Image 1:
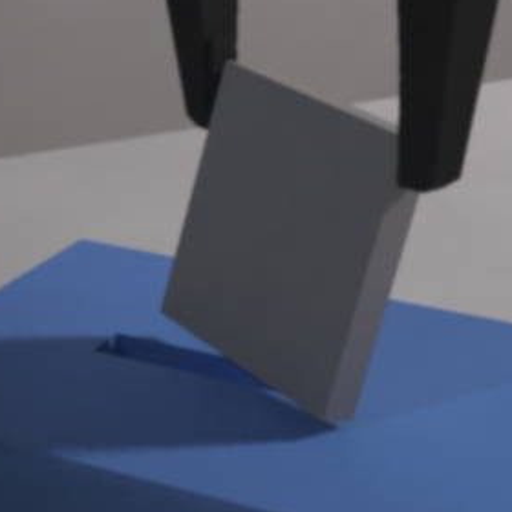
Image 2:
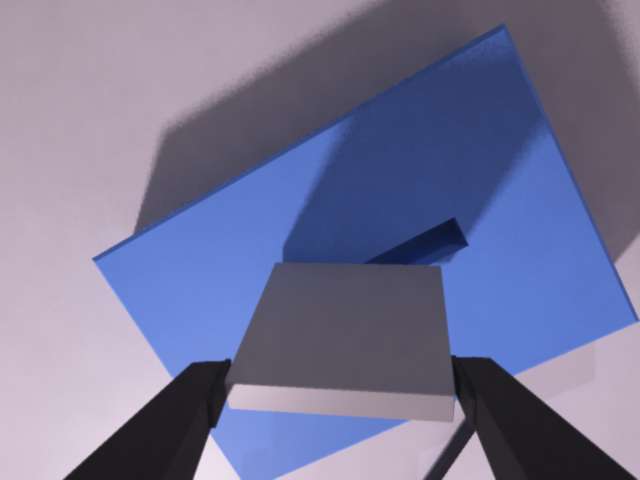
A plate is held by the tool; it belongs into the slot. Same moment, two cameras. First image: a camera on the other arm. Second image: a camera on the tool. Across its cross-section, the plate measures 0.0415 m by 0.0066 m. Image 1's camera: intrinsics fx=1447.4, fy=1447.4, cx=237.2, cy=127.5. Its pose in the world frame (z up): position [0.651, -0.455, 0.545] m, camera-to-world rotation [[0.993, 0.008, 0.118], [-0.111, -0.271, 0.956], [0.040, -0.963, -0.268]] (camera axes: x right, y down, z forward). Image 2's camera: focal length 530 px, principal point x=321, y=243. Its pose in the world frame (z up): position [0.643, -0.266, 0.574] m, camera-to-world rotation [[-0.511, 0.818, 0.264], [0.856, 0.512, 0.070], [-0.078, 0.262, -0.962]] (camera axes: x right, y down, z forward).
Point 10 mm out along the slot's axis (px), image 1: x=223, y=310
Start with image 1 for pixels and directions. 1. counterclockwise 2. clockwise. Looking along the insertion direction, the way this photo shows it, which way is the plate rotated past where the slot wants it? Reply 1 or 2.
2
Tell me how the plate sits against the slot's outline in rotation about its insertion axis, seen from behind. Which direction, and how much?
Clockwise, 27 degrees
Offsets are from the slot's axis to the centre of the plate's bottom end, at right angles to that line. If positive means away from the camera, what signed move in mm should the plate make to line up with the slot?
+5.5 mm
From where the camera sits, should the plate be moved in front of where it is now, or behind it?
behind
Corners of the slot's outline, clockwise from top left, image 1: x=92, y=350, x=116, y=332, x=354, y=385, x=336, y=405
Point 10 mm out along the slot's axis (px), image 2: x=386, y=282
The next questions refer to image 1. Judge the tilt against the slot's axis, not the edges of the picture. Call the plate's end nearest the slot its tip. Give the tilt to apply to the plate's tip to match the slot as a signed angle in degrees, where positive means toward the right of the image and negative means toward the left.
+12°
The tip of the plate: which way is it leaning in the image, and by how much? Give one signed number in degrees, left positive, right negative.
12°
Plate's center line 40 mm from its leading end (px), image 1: x=317, y=125
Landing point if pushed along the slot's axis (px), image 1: x=250, y=383
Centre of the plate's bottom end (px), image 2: x=356, y=274
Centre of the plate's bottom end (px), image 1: x=250, y=363
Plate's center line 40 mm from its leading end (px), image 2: x=339, y=385
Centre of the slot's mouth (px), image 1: x=221, y=367
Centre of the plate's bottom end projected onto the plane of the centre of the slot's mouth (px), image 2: x=356, y=270
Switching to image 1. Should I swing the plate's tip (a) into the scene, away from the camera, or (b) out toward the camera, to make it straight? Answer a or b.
a
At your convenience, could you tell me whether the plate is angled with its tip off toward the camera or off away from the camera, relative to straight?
Toward
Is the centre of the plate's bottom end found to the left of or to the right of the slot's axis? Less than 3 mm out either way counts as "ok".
Right
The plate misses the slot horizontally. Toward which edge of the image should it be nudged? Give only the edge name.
left
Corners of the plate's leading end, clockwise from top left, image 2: x=275, y=261, x=440, y=265, x=439, y=287, x=278, y=283
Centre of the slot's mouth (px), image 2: x=384, y=269
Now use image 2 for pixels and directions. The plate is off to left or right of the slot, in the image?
Left
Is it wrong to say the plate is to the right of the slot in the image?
Yes
